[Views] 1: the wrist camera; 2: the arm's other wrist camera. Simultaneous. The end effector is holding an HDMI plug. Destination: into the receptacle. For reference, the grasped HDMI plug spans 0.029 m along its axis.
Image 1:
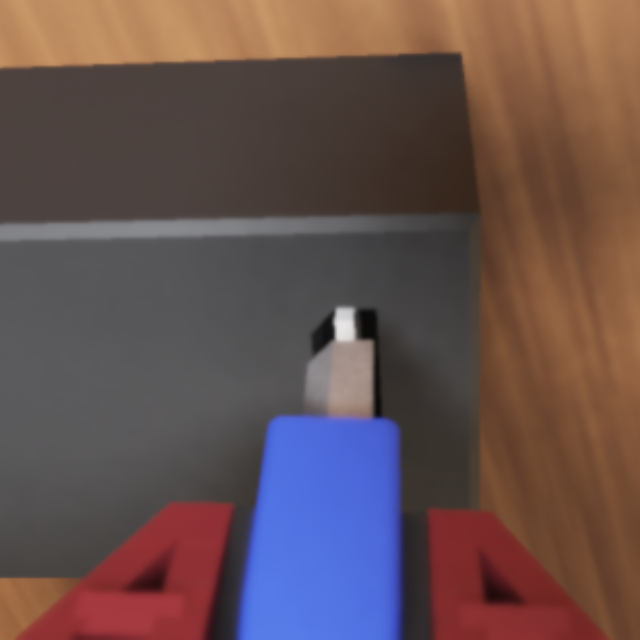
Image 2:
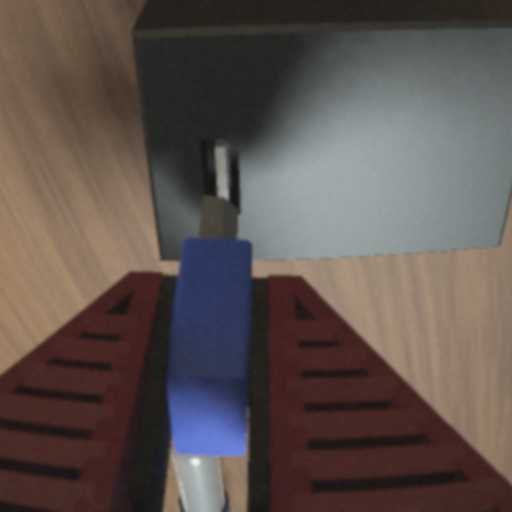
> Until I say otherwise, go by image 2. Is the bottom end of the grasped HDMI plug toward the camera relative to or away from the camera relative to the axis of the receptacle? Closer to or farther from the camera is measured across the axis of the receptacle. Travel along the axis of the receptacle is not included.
away
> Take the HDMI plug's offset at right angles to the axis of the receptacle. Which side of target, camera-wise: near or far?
Far.
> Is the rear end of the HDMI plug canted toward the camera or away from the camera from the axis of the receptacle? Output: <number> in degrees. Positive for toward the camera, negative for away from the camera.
-2
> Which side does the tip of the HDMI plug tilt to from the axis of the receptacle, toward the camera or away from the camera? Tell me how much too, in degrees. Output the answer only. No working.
toward, 2°
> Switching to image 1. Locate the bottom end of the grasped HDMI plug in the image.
[341, 417]
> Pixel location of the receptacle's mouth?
[347, 383]
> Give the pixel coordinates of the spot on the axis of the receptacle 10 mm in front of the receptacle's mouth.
[342, 477]
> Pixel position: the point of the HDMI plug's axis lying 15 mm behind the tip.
[330, 582]
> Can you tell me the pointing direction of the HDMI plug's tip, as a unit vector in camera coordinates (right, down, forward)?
[0.05, -0.45, 0.89]
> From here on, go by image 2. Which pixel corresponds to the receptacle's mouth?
[221, 184]
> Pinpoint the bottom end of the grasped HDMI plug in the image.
[221, 236]
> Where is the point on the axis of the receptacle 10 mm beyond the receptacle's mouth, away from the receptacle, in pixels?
[218, 227]
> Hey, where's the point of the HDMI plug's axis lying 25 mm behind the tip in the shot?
[210, 388]
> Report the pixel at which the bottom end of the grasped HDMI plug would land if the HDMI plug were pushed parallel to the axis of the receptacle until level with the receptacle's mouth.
[223, 203]
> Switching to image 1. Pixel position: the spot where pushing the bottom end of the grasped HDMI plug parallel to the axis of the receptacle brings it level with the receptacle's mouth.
[345, 349]
